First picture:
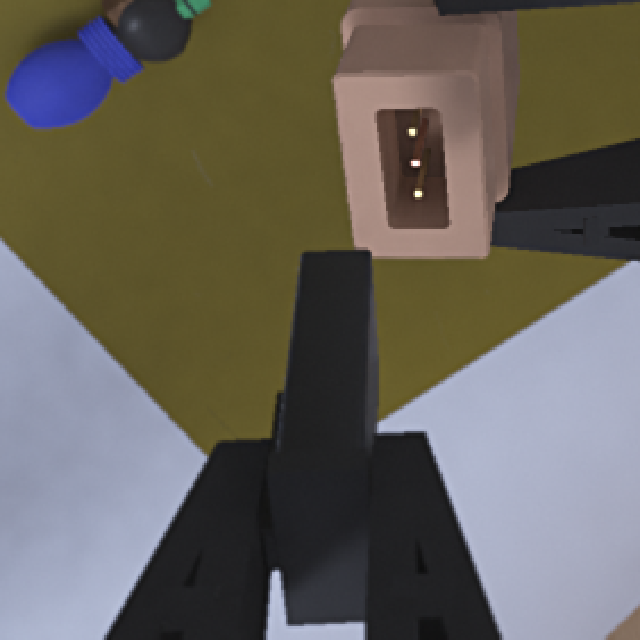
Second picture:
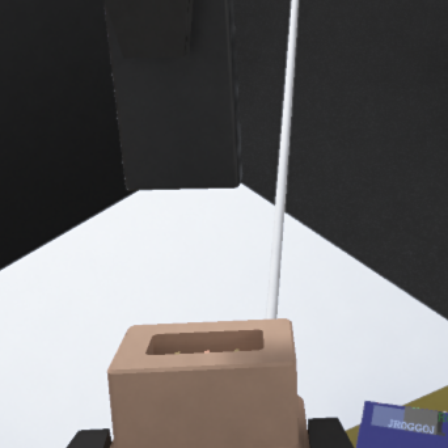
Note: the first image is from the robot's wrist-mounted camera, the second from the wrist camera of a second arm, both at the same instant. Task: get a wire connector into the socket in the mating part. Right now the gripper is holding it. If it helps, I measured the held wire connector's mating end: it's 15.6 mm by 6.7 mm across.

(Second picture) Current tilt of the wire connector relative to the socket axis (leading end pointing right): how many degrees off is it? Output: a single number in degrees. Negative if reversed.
1
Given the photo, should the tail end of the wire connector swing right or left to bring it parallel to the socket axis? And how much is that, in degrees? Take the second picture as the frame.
Right, 1 degree
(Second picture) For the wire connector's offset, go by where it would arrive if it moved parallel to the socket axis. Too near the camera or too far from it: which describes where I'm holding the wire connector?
Too far from it.
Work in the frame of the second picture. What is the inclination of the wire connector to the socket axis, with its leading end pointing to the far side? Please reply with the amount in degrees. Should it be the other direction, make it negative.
8
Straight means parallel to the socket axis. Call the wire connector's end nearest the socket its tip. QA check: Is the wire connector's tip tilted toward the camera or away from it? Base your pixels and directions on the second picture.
The tip is tilted 8° away from the camera.
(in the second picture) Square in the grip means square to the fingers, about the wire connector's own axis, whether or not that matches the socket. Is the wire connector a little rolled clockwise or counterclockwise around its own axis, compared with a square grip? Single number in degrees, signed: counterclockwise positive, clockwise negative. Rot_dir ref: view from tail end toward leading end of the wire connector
0
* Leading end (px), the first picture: (341, 312)
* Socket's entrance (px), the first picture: (413, 170)
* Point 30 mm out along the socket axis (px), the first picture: (371, 352)
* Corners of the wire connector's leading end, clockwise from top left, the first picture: (299, 249), (371, 246), (379, 372), (312, 375)
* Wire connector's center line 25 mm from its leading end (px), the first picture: (326, 521)
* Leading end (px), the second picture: (186, 182)
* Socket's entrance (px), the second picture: (206, 341)
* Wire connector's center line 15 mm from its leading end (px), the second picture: (176, 75)
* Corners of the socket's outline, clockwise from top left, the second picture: (152, 334), (263, 329), (263, 350), (144, 355)
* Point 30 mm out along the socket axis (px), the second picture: (193, 129)
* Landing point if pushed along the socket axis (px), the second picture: (195, 330)
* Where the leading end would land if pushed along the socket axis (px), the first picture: (376, 185)
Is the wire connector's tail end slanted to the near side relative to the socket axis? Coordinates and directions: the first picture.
Yes
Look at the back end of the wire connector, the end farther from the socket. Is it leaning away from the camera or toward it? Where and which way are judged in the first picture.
Toward it
